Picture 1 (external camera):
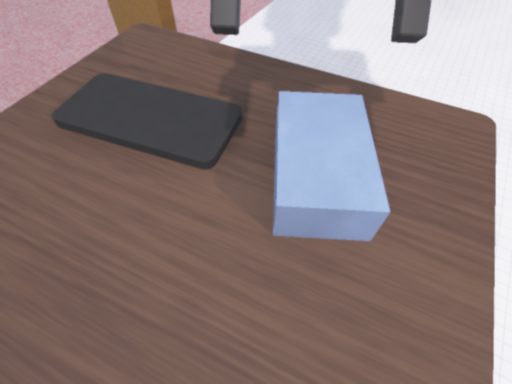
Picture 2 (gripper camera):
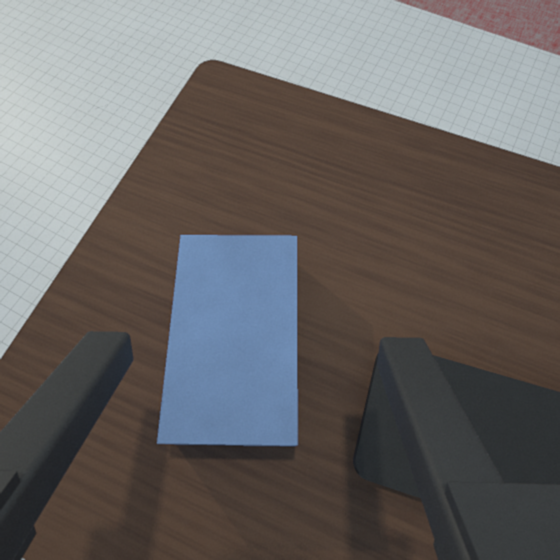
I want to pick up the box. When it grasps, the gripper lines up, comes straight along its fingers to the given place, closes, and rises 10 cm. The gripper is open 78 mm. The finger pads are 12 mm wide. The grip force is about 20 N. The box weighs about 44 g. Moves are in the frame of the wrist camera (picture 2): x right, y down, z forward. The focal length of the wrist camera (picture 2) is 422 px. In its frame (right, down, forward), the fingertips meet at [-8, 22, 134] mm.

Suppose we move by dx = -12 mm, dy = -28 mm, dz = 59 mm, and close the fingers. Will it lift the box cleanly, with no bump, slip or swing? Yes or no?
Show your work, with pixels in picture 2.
Open fingertips: [151, 264] and [321, 267]
Their height above the table: 41 mm
Way in: clear.
Between the pads: nothing. They close 7 mm to the side of it.
Answer: No

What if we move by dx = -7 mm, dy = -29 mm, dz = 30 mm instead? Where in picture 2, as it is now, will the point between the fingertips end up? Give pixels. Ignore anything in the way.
[242, 261]

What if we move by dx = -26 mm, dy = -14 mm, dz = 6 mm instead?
[177, 304]

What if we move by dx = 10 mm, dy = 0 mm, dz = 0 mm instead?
[286, 348]
